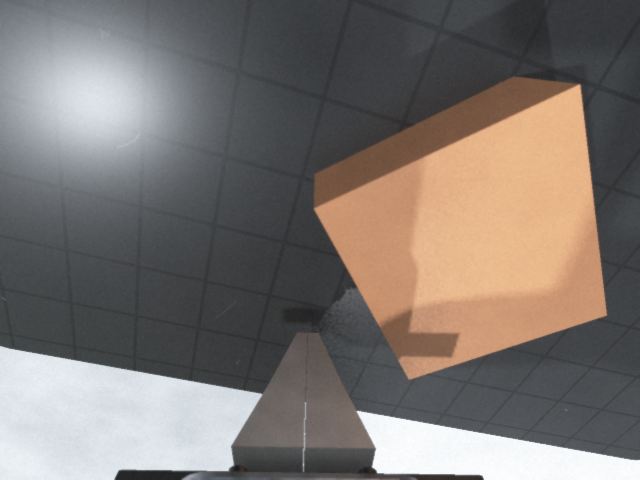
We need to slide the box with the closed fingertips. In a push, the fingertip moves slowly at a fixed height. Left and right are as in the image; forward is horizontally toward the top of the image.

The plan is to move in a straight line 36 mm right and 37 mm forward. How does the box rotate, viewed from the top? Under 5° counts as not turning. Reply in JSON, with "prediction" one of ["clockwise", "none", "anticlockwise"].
{"prediction": "none"}

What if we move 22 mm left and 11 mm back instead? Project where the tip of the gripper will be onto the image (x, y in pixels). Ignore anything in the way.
[259, 357]

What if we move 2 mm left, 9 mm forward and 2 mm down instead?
[303, 321]

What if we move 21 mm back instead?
[308, 373]
